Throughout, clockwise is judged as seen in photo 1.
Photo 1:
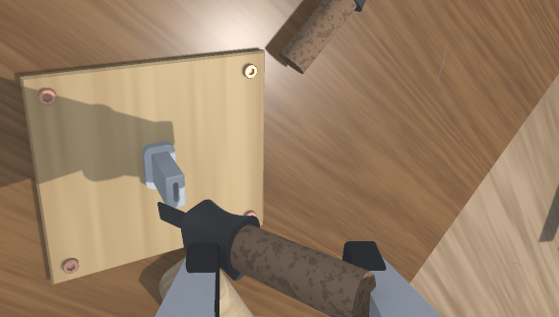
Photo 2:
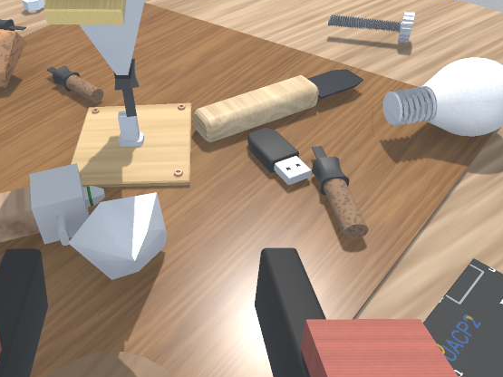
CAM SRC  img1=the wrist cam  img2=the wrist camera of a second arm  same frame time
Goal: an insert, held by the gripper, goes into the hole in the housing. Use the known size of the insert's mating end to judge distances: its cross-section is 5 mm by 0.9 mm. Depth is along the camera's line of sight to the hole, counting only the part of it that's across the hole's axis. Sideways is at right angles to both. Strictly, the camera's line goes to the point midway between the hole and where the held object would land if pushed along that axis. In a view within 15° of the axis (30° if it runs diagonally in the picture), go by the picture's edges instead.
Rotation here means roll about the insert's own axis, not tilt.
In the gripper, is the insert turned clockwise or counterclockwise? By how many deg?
Counterclockwise, 10 degrees
